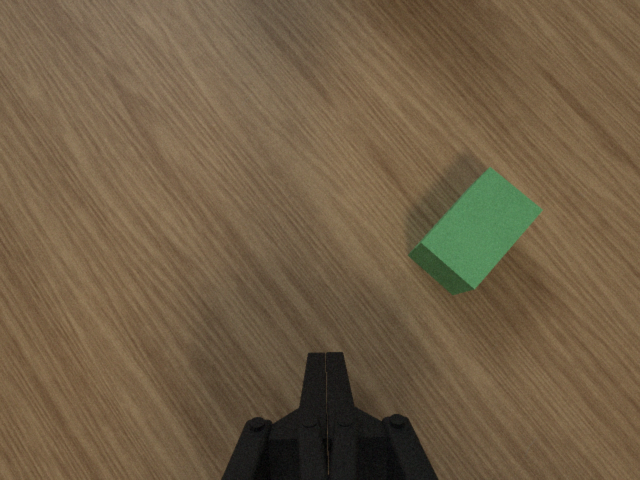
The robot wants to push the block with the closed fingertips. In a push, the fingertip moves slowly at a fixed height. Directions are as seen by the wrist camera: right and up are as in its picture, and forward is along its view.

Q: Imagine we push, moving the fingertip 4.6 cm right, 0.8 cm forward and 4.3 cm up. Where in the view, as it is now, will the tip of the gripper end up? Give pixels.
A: (439, 264)

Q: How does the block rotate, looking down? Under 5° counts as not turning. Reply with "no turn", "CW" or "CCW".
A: no turn

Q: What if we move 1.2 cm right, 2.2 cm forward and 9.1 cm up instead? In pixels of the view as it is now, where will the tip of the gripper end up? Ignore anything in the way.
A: (353, 152)

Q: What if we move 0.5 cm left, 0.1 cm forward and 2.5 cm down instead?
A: (312, 439)
